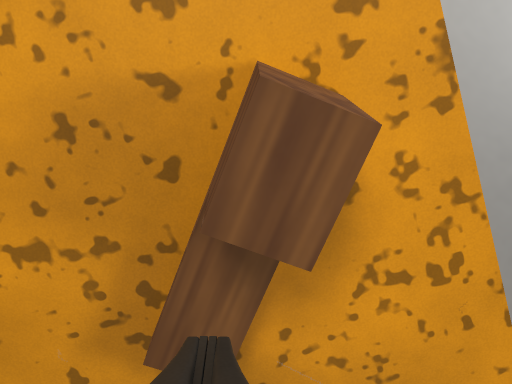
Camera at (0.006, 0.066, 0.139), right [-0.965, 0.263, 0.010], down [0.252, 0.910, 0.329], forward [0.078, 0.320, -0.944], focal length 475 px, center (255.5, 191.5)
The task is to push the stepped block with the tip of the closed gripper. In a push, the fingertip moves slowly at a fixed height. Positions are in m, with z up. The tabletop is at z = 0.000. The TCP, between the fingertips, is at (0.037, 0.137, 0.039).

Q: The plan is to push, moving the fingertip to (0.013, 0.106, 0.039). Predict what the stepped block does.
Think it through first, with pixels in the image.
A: The push goes from (208, 352) to (266, 218).
In the image, it goes mostly up.
The center of mass is at (255, 207). Projected to the push's height, it's at (256, 242).
The push's line passes through the center of mass.
Pushing up, through the center of mass, slides it with almost no turn.
Answer: It slides along with almost no turn.

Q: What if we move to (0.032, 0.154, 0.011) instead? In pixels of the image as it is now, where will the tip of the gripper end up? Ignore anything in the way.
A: (244, 333)

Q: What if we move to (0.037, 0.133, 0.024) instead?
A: (208, 304)

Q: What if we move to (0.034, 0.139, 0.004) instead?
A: (227, 285)

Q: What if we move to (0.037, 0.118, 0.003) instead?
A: (199, 225)

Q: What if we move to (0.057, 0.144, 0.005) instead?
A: (163, 317)
